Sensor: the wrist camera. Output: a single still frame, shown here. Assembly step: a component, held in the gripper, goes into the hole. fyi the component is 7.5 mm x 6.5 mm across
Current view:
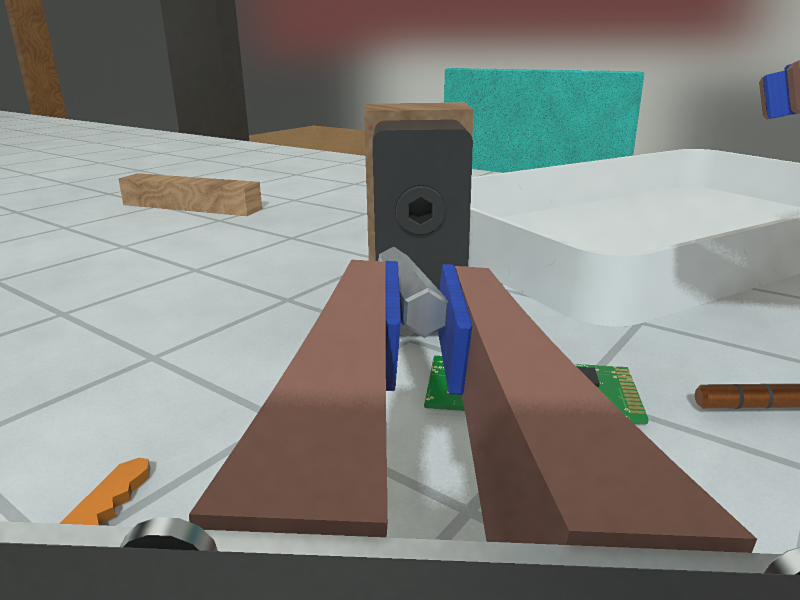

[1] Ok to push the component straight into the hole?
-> Not yet. Tilt the component's back end 6 degrees to the left and 11 degrees away from the viewer, pivoting on its leading end. Roll it 5 degrees anticlockwise, as seen from its back end. Shift the component 8.6 mm to the right and 0.9 mm toward the viewer. Then push it straight in.
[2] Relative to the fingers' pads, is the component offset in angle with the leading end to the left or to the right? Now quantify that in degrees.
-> Left, 4 degrees
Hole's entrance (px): (420, 211)
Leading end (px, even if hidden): (392, 262)
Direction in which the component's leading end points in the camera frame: [-0.10, -0.20, 0.98]
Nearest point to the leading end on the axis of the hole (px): (429, 255)
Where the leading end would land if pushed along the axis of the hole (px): (391, 217)
